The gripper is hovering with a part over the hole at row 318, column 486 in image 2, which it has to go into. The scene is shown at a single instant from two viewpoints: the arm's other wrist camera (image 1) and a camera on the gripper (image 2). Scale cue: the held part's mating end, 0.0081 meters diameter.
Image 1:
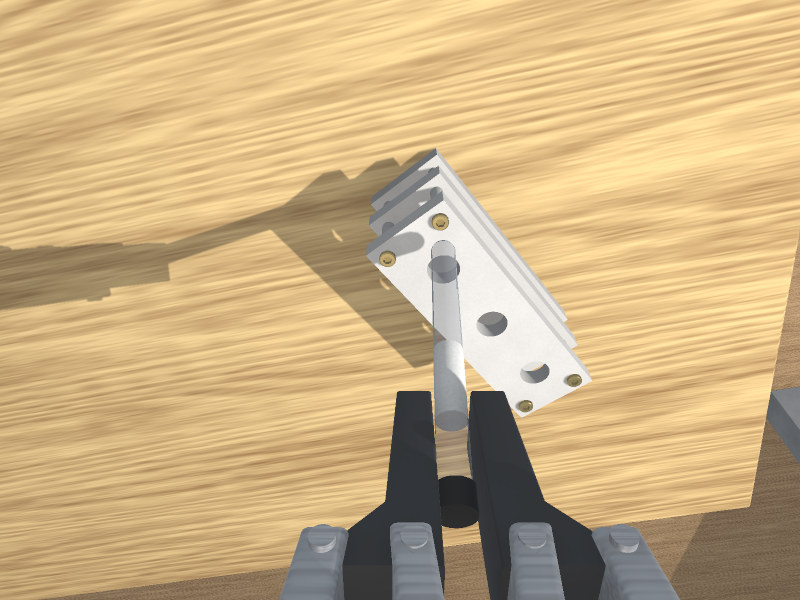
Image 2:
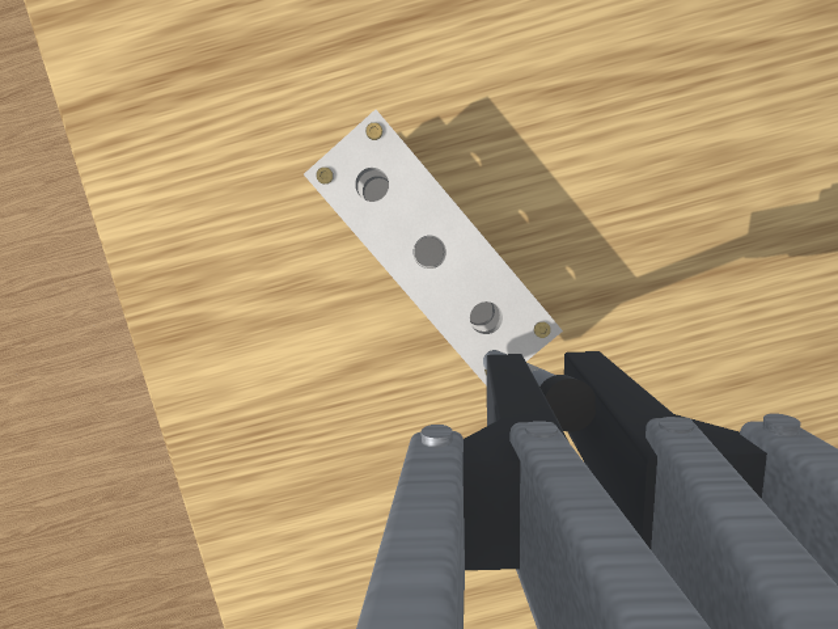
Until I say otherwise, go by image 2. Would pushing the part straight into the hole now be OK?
Not yet. Swing the part's tail end 6° down in the image, pivoting on its tip. Shift the part 2 mm left and 14 mm up in the image. Then slide it straight in.
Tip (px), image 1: (443, 249)
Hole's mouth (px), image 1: (443, 269)
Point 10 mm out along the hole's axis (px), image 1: (445, 284)
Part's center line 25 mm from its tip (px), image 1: (445, 297)
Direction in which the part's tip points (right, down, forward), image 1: [0.03, -0.65, 0.76]
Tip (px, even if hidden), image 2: (494, 361)
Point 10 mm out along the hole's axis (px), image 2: (489, 321)
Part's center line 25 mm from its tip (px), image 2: (505, 368)
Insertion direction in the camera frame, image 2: [0.01, -0.11, 0.99]
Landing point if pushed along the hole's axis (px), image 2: (490, 356)
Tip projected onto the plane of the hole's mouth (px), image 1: (441, 234)
